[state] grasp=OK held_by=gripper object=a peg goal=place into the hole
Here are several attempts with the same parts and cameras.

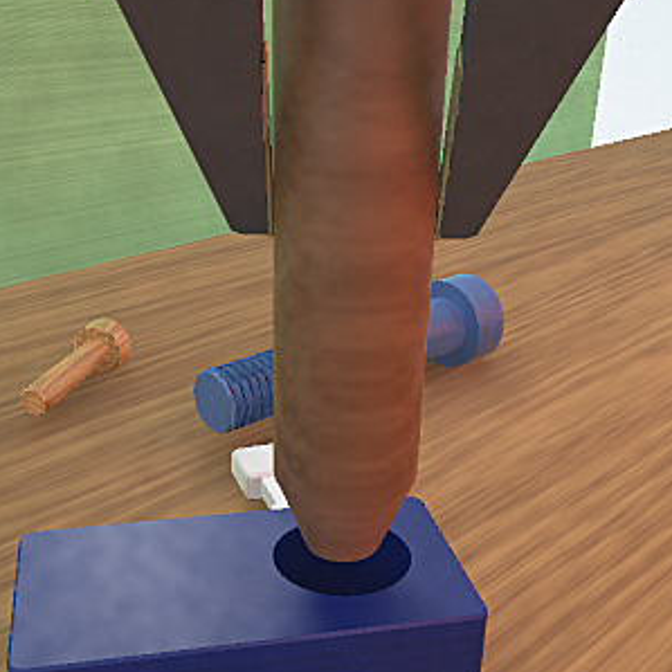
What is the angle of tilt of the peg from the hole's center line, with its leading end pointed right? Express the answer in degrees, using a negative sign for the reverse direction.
0

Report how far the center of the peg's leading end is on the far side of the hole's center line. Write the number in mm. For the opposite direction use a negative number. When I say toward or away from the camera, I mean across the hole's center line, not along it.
0.0
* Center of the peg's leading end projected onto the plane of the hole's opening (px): (341, 554)
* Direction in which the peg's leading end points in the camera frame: [-0.02, 0.89, 0.45]

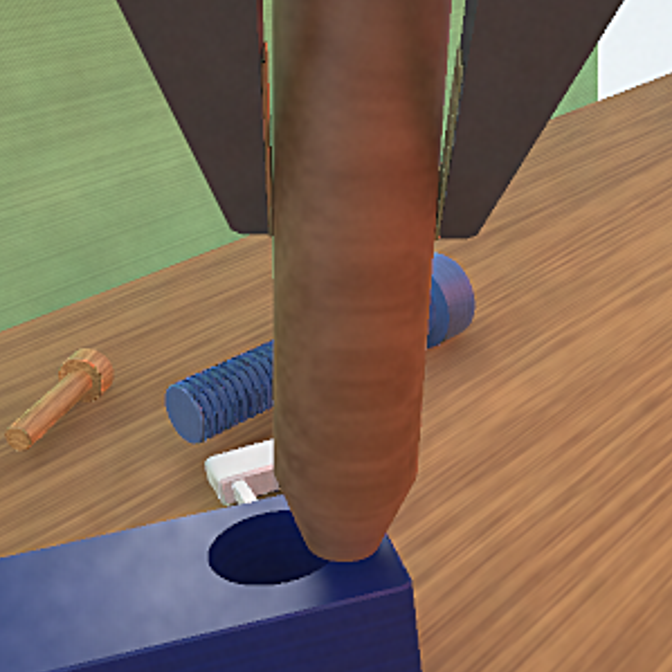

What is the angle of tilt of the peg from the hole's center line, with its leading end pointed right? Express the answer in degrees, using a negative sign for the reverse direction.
-9

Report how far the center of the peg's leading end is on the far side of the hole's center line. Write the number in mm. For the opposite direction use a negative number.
-5.4
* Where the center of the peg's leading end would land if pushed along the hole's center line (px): (343, 550)
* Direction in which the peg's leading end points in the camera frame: [-0.02, 0.89, 0.45]

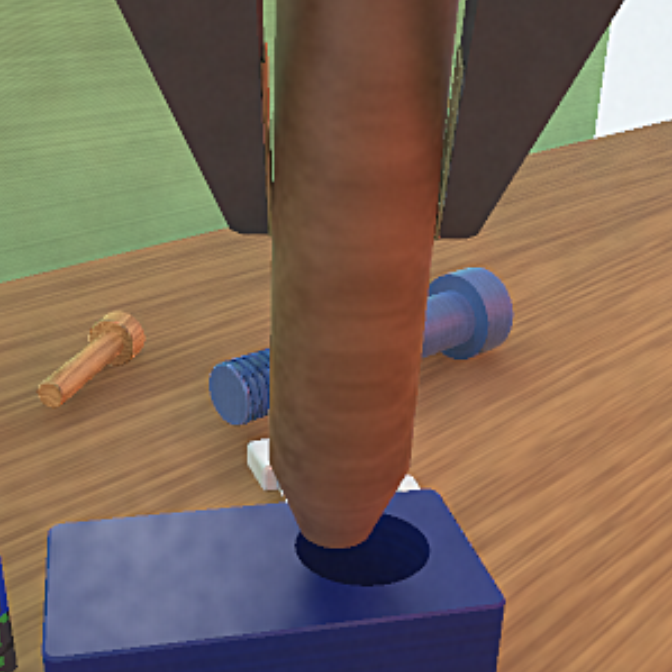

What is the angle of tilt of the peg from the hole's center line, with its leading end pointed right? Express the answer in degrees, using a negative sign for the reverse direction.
-1

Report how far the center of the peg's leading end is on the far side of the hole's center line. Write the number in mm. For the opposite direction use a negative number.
-0.3
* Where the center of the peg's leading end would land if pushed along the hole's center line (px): (334, 545)
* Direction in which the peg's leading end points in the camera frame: [-0.04, 0.85, 0.52]

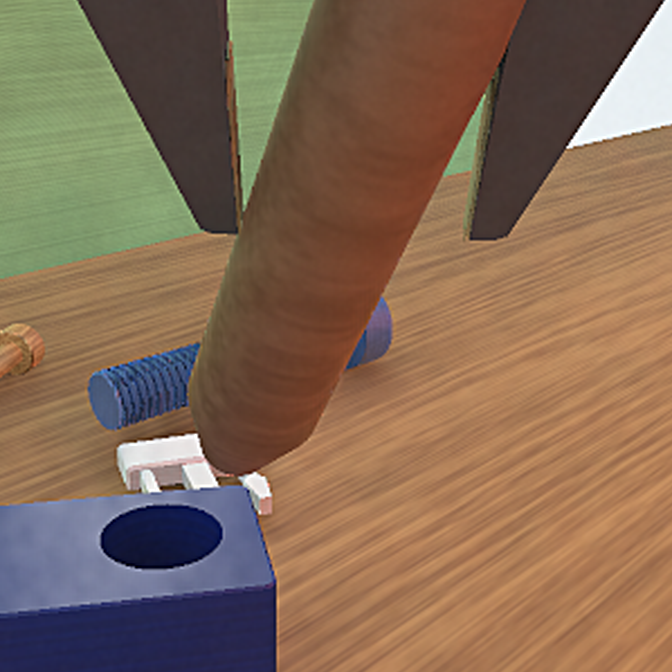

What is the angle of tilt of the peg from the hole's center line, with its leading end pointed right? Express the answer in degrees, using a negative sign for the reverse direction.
-14

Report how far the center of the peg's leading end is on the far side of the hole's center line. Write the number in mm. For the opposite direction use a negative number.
-2.4
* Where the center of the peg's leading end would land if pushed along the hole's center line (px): (235, 537)
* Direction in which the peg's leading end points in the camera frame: [-0.31, 0.60, 0.74]

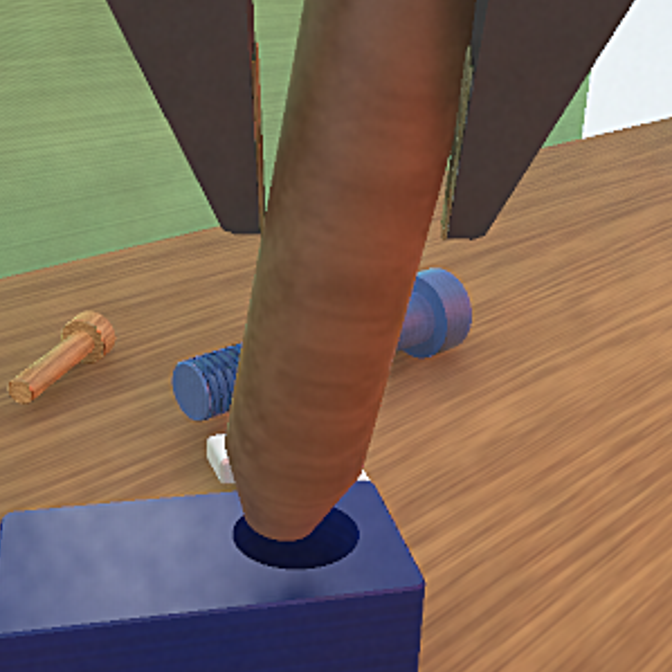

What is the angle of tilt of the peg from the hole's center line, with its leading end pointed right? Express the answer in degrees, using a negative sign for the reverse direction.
-10

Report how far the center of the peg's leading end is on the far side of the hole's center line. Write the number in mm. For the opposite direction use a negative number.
-9.7
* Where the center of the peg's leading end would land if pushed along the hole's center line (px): (279, 560)
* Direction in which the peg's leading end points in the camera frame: [-0.20, 0.82, 0.53]

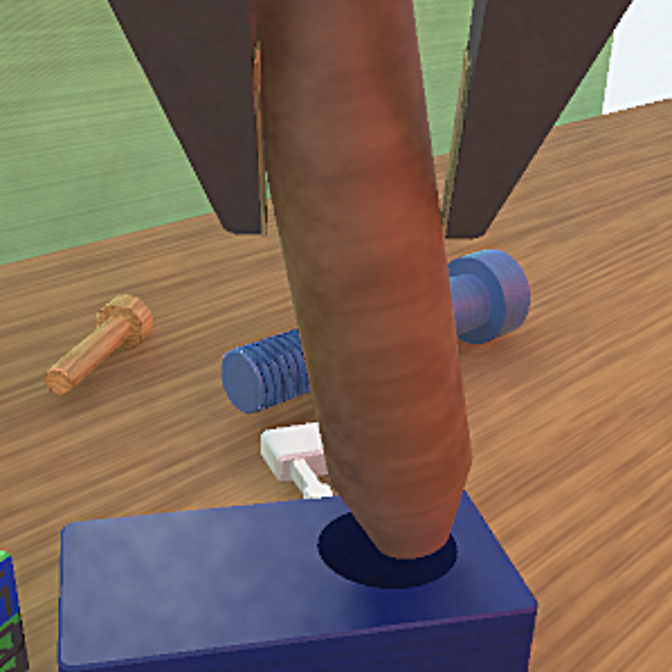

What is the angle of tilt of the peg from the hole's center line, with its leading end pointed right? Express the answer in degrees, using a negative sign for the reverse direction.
+12

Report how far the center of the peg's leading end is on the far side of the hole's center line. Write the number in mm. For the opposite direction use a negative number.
+1.0
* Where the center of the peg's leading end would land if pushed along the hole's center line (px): (411, 544)
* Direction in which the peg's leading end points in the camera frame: [0.18, 0.88, 0.44]
